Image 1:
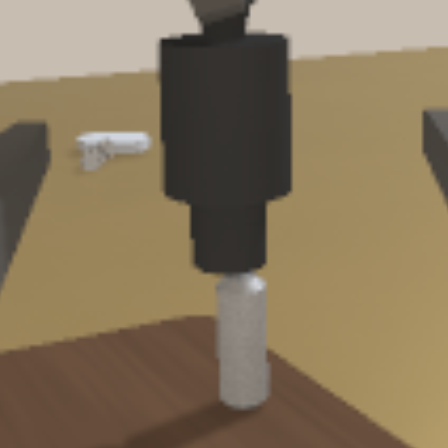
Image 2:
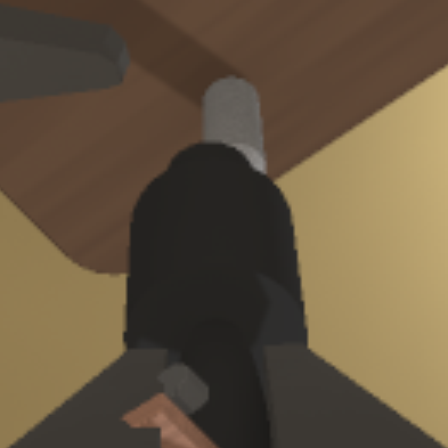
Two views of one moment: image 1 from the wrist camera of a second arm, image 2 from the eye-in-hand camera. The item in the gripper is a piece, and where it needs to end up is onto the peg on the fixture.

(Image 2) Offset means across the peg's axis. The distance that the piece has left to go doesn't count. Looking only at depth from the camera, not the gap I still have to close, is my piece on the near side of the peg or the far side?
It's on the near side.
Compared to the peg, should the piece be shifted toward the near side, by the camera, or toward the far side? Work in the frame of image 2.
Toward the far side, 2 mm.
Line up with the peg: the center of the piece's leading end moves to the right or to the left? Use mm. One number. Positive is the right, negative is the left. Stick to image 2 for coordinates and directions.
+4
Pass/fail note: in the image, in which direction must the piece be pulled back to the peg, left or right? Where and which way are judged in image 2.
Right
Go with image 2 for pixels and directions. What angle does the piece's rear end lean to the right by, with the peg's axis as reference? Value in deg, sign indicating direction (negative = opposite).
0
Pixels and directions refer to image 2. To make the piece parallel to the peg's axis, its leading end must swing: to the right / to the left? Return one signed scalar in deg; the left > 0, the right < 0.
0
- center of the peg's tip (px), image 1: [241, 275]
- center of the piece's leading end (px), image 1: [229, 262]
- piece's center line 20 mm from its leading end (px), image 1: [226, 151]
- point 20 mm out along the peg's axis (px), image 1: [238, 167]
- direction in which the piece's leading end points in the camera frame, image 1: [0.03, 0.99, 0.13]
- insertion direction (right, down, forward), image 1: [0.03, 0.99, 0.13]
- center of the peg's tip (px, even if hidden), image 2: [235, 176]
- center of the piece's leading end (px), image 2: [209, 180]
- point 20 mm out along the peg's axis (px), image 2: [240, 249]
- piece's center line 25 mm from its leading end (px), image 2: [213, 277]
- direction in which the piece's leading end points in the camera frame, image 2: [-0.01, -0.54, 0.84]
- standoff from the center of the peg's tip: 4 mm
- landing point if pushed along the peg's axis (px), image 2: [209, 168]
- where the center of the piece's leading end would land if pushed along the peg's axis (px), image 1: [229, 282]
